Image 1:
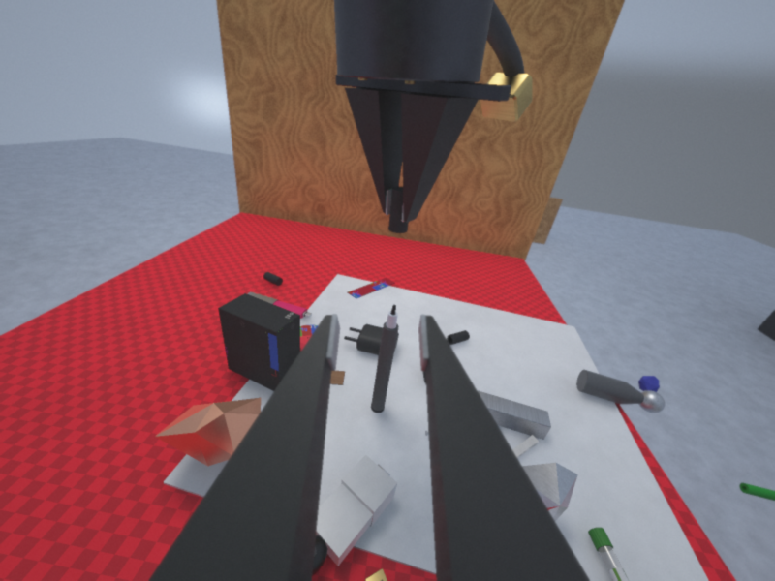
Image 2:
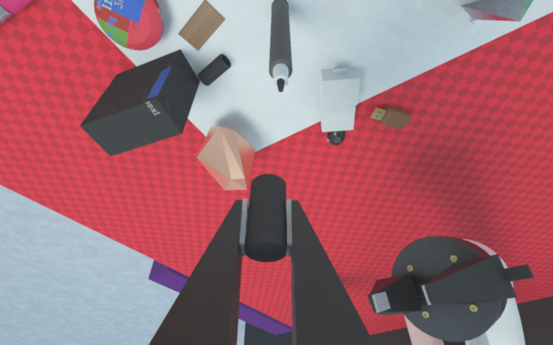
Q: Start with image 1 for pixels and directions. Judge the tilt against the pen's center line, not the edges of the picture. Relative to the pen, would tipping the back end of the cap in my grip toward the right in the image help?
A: Yes

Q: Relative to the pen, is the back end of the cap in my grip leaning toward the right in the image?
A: No

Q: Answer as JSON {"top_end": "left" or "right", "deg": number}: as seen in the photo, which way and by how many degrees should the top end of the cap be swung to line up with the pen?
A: {"top_end": "right", "deg": 2}

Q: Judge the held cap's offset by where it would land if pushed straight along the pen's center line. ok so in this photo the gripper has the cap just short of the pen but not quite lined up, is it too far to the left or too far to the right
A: too far to the left
